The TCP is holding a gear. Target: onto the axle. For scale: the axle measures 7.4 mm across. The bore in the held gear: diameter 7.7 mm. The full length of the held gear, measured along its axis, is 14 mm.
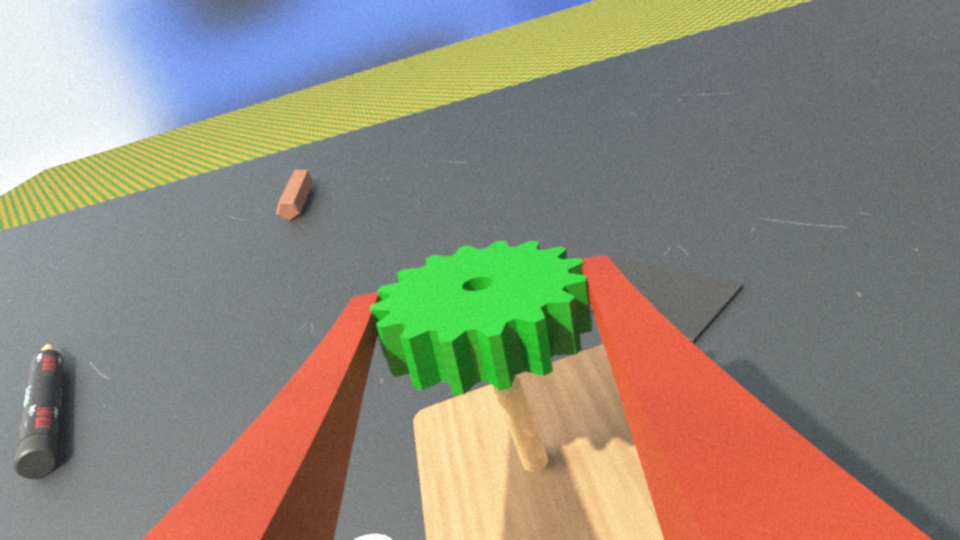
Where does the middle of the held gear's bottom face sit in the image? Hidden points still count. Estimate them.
(486, 331)
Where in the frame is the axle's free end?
(506, 384)
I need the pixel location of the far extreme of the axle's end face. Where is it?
(503, 376)
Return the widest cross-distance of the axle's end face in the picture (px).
28
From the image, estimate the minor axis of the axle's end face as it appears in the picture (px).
18
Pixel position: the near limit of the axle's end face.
(509, 393)
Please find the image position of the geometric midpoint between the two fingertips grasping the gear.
(479, 283)
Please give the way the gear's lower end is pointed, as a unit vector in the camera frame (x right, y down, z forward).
[0.18, 0.90, 0.40]
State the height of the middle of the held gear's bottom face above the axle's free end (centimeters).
1.83
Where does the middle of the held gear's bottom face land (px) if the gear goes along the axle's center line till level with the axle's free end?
(506, 384)
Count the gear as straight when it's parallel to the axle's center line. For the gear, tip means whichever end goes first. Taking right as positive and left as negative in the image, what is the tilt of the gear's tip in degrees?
-8°
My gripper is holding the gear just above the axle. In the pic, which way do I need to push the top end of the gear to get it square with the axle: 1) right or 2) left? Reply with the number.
2
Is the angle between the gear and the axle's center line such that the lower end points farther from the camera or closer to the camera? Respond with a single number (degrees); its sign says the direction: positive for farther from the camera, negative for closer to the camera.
-5
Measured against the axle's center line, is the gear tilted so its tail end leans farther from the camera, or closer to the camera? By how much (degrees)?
5 degrees farther
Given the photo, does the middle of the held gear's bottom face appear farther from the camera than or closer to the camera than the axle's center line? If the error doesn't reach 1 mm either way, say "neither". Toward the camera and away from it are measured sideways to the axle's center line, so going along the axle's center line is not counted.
neither
